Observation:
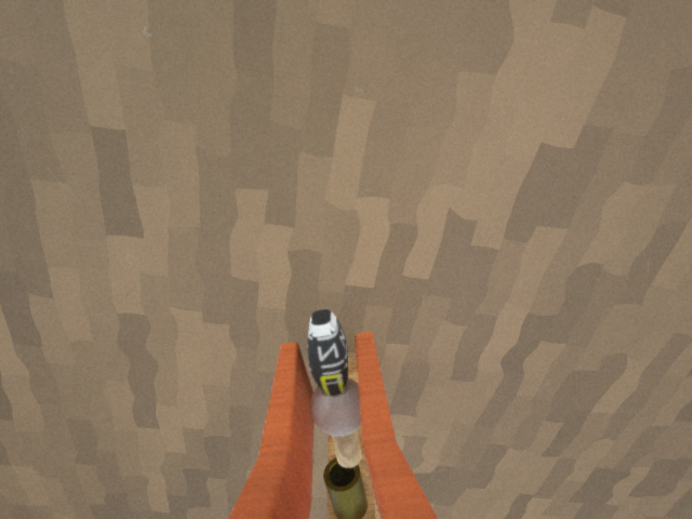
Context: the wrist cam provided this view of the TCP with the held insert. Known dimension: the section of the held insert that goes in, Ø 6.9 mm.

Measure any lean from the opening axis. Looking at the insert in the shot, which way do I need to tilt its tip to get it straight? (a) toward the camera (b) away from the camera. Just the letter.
b

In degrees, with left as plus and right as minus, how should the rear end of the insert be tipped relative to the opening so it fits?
+2°

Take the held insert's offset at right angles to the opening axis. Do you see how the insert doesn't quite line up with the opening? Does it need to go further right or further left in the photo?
It needs to go further left.

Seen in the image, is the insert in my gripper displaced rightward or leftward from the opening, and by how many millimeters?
Rightward, 3.3 mm

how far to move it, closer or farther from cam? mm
farther, 3.4 mm

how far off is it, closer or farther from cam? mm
closer, 3.4 mm

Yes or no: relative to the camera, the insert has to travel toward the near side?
No
